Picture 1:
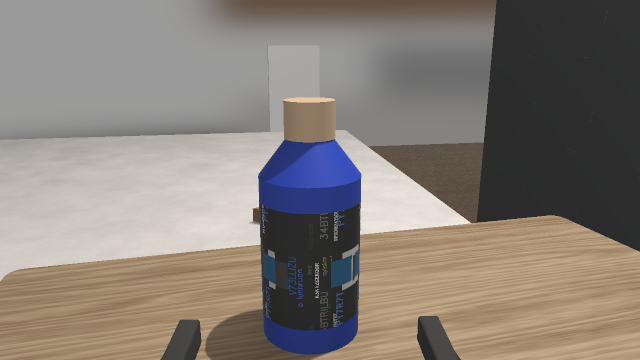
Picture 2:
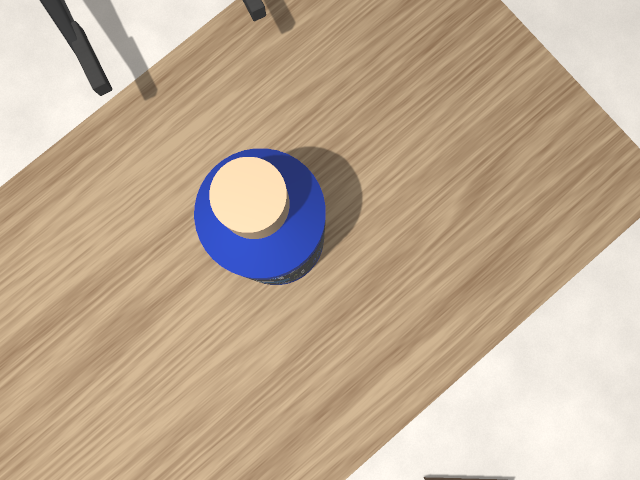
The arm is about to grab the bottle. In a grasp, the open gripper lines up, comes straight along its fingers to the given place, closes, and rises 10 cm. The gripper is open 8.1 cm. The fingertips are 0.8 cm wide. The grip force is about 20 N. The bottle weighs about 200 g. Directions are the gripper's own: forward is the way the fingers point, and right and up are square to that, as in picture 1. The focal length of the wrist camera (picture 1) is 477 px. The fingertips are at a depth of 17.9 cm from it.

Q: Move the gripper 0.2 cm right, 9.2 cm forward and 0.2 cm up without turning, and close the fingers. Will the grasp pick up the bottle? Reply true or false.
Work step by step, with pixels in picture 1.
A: Open fingertips: (239, 234) and (384, 233)
Their height above the table: 6.3 cm
Way in: clear.
The fingers overlap it by 2.1 cm from their tips.
Width at the pads: 5.3 cm
Once gripped, the pads press on it about 15° from head-on.
Weight: about 200 g
Center of mass: (310, 238)
The pads can hold that.
Answer: true

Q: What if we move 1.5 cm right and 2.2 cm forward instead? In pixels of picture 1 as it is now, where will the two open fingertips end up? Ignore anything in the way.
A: (249, 300) and (441, 297)

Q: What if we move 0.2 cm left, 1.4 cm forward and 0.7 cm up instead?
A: (201, 296) and (404, 293)

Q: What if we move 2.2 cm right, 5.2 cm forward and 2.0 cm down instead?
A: (272, 306) and (436, 303)

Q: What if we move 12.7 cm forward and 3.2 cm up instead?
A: (242, 166) and (374, 165)

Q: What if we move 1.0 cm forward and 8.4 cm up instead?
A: (190, 100) and (423, 99)

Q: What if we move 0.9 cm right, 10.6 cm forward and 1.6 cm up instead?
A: (254, 201) and (393, 200)

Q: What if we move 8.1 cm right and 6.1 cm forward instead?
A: (389, 259) and (549, 257)

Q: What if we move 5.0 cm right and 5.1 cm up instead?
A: (336, 200) and (566, 197)
